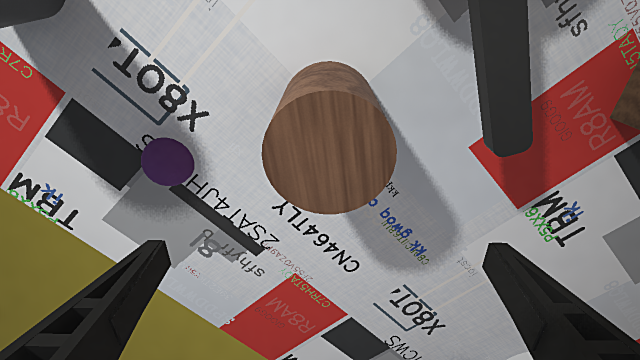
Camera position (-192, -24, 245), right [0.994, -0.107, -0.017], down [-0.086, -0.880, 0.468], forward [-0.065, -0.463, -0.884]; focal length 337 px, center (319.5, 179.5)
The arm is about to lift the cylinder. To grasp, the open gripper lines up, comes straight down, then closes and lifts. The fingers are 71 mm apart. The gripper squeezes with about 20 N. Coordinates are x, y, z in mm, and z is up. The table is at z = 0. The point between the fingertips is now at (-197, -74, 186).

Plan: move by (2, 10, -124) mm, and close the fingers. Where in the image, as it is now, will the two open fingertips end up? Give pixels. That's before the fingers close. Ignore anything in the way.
(262, 86) and (394, 86)

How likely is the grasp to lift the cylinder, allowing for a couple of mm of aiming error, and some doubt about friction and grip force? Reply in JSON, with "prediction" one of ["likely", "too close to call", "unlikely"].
{"prediction": "unlikely"}

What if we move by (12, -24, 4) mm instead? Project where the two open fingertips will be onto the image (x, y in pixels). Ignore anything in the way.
(238, 336) and (528, 339)

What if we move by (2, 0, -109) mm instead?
(260, 112) and (399, 112)
